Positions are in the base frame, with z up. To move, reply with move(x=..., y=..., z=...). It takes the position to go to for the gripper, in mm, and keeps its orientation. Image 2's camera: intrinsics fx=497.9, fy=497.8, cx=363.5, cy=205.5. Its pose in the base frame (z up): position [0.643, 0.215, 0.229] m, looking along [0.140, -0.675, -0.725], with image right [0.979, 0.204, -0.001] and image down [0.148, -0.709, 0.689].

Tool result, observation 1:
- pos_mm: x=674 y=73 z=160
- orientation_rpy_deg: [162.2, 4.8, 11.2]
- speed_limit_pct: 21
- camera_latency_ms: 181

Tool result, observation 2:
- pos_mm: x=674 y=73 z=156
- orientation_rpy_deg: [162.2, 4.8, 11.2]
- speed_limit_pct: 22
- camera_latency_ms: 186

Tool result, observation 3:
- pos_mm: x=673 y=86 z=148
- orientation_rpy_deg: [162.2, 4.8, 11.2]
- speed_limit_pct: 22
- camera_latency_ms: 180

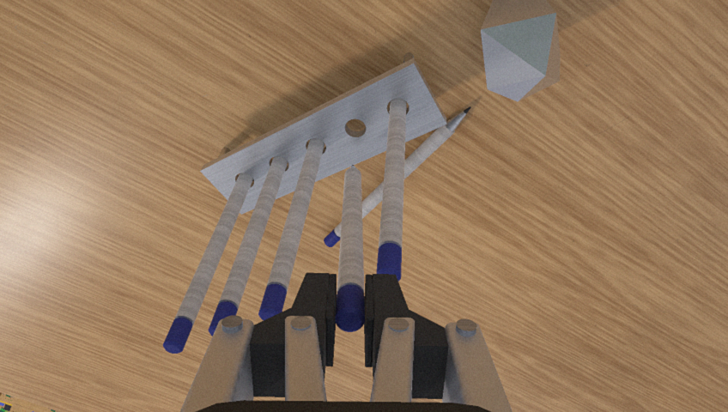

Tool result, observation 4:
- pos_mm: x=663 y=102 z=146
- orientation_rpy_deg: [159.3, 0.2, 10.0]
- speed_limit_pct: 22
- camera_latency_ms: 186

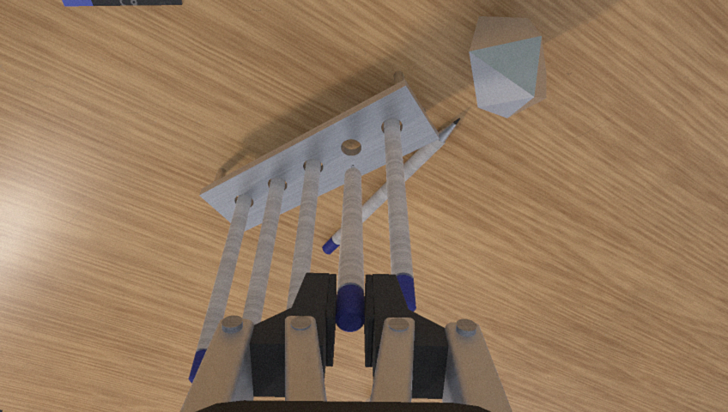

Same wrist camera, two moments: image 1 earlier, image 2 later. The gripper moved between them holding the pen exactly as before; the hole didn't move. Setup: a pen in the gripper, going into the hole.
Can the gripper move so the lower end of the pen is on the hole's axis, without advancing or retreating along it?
move(x=661, y=106, z=146)
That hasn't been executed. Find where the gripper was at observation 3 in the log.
x=673 y=86 z=148
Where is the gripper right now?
x=663 y=102 z=146
